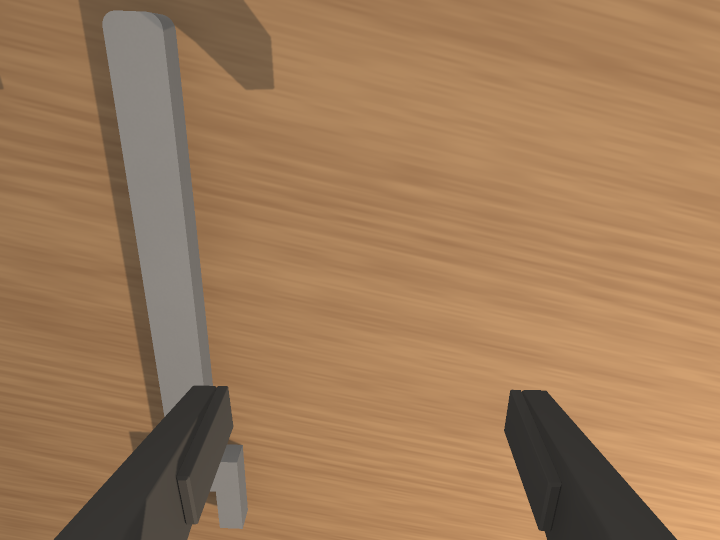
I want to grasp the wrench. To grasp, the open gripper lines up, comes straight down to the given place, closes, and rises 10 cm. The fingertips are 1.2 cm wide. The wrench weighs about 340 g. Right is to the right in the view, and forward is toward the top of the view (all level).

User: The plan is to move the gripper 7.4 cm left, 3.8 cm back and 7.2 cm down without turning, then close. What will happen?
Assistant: It's held firmly, and lifts cleanly.

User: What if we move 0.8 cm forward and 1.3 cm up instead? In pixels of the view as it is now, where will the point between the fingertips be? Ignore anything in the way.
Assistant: (368, 420)

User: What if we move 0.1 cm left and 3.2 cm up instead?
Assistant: (363, 532)

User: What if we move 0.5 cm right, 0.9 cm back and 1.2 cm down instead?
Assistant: (389, 404)
